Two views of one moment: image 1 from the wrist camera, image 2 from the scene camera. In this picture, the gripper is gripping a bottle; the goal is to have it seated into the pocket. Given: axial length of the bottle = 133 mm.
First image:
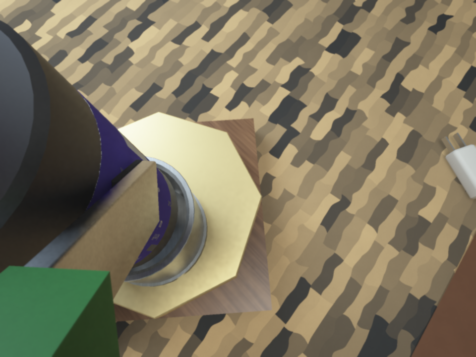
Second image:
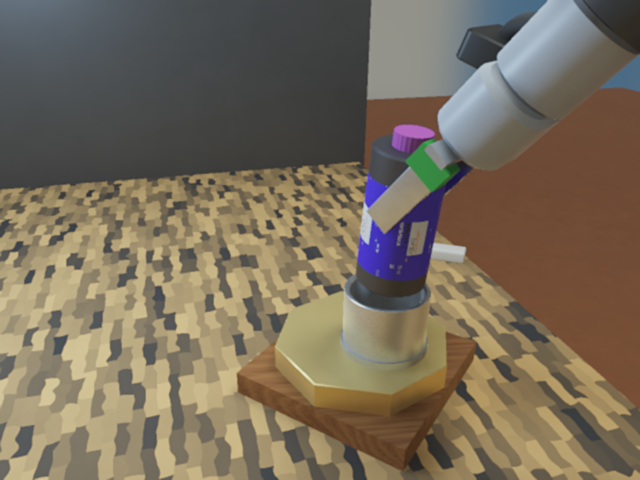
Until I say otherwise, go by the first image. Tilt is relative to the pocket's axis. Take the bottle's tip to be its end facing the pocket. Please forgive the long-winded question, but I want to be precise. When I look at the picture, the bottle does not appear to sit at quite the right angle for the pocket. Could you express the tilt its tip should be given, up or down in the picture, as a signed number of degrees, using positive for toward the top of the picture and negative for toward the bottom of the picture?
-6°

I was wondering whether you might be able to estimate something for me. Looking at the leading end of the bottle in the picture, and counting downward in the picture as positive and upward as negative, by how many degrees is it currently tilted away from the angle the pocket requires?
-6°

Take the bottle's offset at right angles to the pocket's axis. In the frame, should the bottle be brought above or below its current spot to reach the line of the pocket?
Above

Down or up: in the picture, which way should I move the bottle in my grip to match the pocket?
up

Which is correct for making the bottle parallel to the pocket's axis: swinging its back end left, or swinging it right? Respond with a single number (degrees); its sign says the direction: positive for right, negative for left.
1

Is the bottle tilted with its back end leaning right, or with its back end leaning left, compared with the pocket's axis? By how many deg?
1 degree left
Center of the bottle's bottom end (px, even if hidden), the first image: (124, 213)
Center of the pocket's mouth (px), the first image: (130, 214)
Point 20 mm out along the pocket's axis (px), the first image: (118, 205)
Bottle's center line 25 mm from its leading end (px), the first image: (105, 206)
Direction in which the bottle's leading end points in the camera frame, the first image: [0.03, 0.25, 0.97]
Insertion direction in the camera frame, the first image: [0.01, 0.34, 0.94]
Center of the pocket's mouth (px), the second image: (387, 288)
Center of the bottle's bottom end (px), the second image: (390, 278)
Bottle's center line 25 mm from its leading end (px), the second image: (394, 253)
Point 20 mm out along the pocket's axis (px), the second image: (388, 268)
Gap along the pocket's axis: 11 mm
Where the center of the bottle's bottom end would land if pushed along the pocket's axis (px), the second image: (389, 289)
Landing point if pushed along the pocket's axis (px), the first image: (130, 217)

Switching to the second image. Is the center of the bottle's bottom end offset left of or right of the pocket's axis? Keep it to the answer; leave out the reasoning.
Right
